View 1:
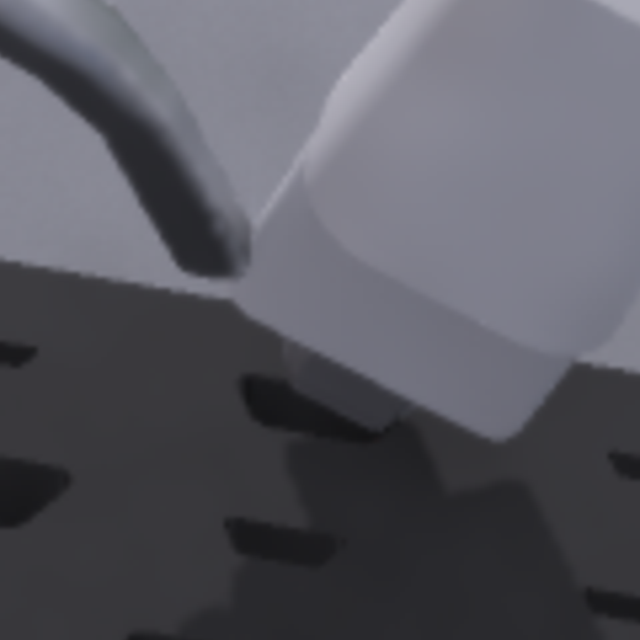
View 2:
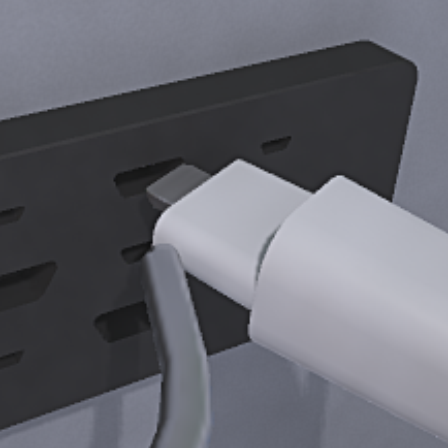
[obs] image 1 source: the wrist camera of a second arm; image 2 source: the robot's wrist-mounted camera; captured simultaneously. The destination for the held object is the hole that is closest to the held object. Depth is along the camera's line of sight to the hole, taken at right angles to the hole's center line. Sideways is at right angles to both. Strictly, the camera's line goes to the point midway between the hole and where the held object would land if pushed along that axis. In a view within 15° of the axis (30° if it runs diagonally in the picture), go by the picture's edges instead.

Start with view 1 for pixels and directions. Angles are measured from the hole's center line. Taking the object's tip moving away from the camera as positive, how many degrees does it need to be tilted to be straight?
-5°
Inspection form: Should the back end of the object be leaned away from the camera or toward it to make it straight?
The back end should be leaned 5° away from the camera.
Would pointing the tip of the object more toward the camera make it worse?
No
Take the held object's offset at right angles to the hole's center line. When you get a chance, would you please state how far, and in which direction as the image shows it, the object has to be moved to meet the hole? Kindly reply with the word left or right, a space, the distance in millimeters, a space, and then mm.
left 1.5 mm
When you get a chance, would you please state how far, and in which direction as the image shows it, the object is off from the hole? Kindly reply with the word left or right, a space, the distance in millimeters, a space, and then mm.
right 1.5 mm
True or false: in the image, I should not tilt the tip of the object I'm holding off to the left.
True
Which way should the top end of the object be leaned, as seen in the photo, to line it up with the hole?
Left
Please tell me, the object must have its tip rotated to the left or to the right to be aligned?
To the right.
